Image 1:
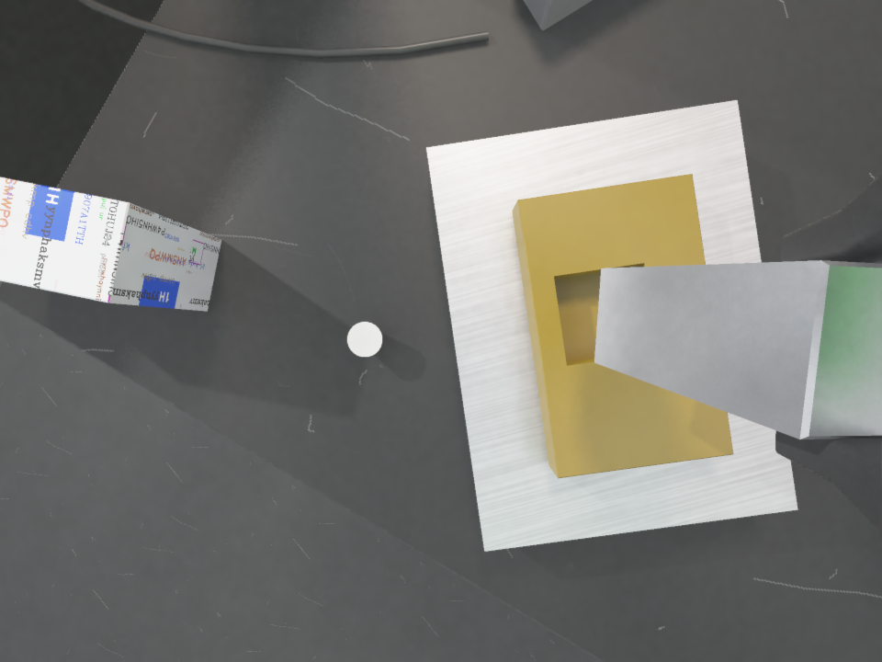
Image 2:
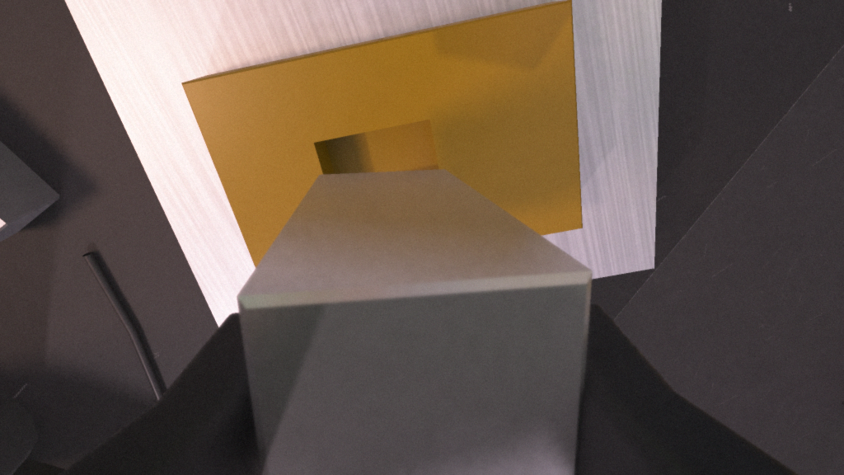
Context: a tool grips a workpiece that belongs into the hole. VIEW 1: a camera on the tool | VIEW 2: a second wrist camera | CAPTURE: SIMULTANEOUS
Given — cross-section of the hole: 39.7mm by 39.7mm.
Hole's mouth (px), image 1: (605, 314)
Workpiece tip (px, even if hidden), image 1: (639, 317)
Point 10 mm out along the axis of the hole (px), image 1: (612, 313)
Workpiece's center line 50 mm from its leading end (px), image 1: (746, 332)
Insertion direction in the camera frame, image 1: [0.02, 0.00, 1.00]
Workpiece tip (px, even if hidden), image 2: (385, 231)
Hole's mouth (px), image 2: (384, 186)
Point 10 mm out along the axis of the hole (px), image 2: (383, 196)
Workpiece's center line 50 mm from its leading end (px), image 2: (400, 302)
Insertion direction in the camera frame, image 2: [-0.02, -0.43, 0.90]
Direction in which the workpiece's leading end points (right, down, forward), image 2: [-0.12, -0.26, 0.96]
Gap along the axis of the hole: 39 mm
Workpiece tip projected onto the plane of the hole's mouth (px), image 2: (391, 185)
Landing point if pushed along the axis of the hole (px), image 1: (606, 319)
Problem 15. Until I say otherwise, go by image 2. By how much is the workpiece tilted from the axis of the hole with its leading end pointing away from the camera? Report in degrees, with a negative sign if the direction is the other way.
+11.3
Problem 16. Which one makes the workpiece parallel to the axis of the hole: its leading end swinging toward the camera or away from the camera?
Toward
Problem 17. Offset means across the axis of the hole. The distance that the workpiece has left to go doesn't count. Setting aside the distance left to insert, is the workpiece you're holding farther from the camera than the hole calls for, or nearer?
Nearer
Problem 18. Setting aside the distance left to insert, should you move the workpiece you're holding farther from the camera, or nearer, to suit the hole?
Farther
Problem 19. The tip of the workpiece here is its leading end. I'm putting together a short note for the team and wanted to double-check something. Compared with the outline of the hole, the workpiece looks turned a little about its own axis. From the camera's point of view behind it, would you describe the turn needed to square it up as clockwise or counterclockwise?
Counterclockwise
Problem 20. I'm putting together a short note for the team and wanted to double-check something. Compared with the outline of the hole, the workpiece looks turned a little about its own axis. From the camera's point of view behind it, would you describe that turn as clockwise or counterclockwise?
Clockwise
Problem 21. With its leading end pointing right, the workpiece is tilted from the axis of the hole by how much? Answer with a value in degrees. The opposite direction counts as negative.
-4.2
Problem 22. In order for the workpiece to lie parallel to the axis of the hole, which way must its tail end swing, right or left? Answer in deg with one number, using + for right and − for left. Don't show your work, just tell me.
-4.2
